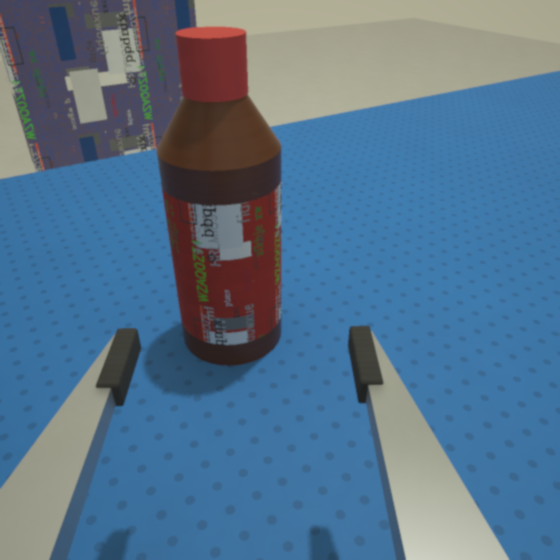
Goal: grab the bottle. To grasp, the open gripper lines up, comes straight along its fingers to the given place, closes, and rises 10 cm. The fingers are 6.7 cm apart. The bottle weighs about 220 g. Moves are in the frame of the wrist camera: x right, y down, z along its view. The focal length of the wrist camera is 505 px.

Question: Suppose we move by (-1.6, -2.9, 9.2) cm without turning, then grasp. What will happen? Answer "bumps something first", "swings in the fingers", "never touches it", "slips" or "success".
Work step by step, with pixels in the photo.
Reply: Open fingertips: (158, 260) and (291, 258)
Their height above the table: 5.3 cm
Way in: clear.
The fingers overlap it by 2.1 cm from their tips.
Width at the pads: 5.3 cm
Once gripped, the pads press on it about 15° from head-on.
Weight: about 220 g
Center of mass: (225, 231)
The pads can hold that.
Answer: success
